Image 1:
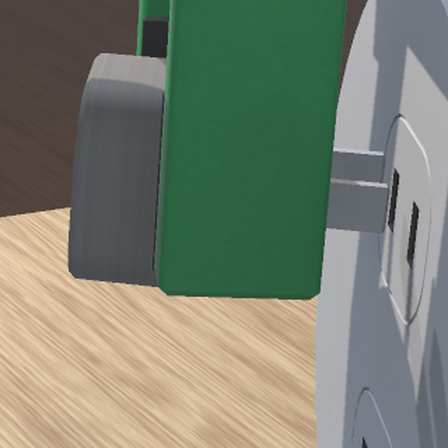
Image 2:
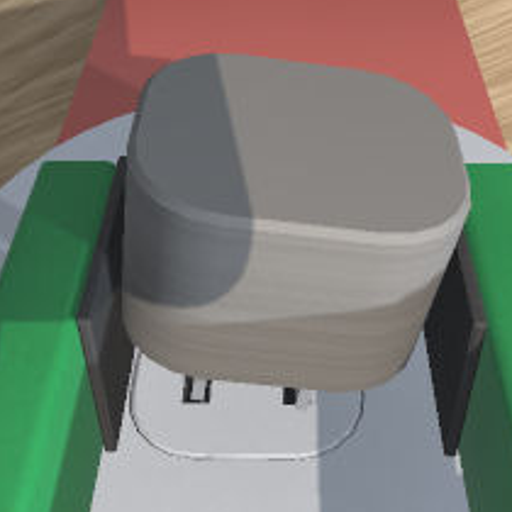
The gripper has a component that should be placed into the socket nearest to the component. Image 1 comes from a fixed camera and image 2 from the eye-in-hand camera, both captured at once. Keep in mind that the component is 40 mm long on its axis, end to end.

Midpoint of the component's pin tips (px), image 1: (385, 192)
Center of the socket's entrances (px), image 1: (402, 217)
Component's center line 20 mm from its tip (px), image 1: (231, 177)
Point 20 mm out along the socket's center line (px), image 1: (249, 211)
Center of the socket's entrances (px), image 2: (247, 377)
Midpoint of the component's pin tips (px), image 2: (249, 385)
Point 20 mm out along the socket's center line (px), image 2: (243, 268)
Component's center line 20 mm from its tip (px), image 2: (272, 275)
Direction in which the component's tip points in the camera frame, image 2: [-0.14, 0.76, 0.64]
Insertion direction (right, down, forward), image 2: [0.01, 0.77, 0.63]
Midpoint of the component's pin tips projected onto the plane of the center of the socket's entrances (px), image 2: (250, 397)
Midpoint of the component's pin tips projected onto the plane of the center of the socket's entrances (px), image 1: (405, 193)
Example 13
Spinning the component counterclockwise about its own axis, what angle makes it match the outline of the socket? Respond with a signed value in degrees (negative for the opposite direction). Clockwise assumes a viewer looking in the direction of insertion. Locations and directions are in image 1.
0
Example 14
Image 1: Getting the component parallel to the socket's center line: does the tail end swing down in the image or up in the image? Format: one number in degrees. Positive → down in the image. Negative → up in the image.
+3
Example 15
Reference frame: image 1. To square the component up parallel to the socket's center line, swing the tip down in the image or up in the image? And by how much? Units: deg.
3° up
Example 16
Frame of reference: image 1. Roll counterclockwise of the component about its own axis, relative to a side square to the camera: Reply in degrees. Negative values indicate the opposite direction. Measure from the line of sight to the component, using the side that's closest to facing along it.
-19
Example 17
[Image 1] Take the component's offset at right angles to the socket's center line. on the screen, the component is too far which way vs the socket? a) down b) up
b
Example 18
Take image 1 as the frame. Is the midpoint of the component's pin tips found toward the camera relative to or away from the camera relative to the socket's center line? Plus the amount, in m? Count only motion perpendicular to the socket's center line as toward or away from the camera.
0.0007 m toward
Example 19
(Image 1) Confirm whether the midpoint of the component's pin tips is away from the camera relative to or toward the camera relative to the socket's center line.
Toward
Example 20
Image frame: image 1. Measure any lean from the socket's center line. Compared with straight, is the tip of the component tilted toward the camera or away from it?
The tip is tilted 8° toward the camera.
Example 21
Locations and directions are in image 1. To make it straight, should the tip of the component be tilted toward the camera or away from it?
The tip should be tilted 8° away from the camera.
